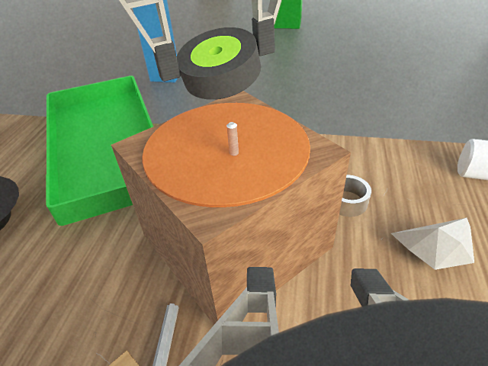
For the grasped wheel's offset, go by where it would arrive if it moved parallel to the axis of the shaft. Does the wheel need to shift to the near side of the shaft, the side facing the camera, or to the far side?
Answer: near

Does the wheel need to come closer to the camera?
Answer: Yes.

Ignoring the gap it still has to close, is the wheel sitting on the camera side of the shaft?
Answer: No

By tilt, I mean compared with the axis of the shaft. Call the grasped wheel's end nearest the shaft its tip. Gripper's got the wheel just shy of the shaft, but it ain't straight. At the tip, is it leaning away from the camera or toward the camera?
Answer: Away

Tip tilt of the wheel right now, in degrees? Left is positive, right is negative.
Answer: -10°

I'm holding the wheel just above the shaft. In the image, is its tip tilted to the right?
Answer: Yes

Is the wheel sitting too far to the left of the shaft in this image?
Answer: Yes

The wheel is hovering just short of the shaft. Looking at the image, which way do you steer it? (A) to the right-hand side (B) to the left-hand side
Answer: A

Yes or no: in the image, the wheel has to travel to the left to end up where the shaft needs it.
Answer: No
